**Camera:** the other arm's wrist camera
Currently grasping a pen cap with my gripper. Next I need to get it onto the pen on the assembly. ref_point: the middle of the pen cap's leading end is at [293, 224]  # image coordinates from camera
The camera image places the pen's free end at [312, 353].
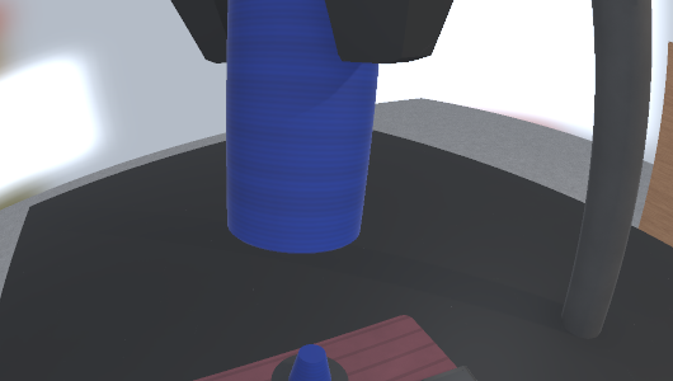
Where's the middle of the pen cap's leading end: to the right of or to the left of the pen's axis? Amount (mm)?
left, 3.5 mm
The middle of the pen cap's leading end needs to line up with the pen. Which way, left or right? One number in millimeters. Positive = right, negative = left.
3.5
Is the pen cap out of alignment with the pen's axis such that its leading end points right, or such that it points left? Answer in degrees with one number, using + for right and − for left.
-2
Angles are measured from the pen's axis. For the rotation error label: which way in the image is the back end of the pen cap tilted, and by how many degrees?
Right, 2°
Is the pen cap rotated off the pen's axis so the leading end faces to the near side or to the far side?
near side
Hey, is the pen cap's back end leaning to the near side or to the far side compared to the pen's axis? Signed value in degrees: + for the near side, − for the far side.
-3
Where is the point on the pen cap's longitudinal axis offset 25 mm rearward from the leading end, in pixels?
[304, 28]
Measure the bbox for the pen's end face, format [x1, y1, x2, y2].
[298, 344, 325, 363]
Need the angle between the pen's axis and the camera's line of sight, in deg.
47°
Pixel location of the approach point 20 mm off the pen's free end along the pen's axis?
[320, 238]
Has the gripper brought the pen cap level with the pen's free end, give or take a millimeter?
no
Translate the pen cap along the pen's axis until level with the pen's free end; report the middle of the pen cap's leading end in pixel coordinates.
[290, 342]
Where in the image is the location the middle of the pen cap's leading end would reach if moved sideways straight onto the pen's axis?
[320, 233]
